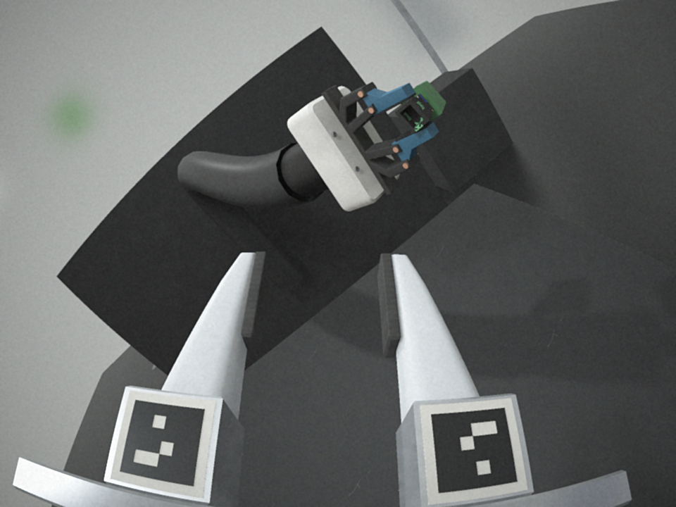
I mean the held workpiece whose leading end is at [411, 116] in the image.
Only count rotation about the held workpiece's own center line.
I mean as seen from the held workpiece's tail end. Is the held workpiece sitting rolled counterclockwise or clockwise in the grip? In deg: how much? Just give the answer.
Clockwise, 11 degrees

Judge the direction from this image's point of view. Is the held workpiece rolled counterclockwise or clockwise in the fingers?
Counterclockwise

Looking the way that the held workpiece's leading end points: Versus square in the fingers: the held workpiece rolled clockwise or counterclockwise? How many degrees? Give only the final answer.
Clockwise, 11 degrees

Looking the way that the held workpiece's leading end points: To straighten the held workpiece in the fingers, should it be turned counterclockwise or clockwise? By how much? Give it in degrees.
Counterclockwise, 11 degrees

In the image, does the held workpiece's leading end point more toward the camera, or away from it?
Toward
